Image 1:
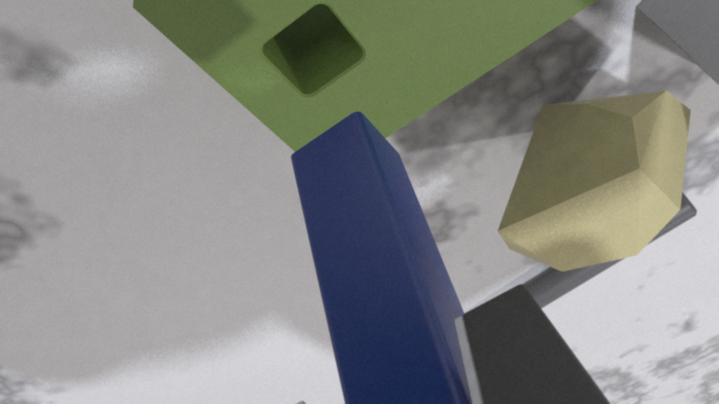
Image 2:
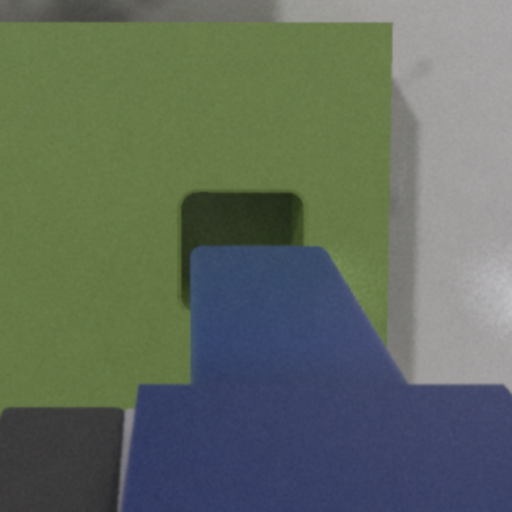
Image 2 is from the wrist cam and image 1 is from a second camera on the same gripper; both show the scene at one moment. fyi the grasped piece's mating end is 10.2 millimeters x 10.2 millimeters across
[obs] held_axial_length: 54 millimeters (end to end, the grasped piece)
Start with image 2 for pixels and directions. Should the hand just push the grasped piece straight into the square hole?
Yes. It's lined up and straight, so push it straight in.
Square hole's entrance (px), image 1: (314, 53)
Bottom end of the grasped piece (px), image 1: (346, 155)
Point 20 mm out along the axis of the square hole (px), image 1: (341, 140)
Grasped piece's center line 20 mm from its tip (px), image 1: (388, 288)
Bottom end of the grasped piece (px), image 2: (259, 313)
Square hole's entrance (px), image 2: (242, 253)
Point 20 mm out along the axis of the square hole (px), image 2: (255, 306)
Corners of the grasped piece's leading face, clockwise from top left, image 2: (190, 245), (328, 245), (327, 380), (190, 380)
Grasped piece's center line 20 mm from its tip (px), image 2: (281, 404)
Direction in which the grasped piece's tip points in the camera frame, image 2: [0.00, -0.10, 1.00]
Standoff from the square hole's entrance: 23 mm
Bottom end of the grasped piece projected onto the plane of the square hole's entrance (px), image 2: (243, 251)
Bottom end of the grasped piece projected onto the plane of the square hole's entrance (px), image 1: (314, 54)
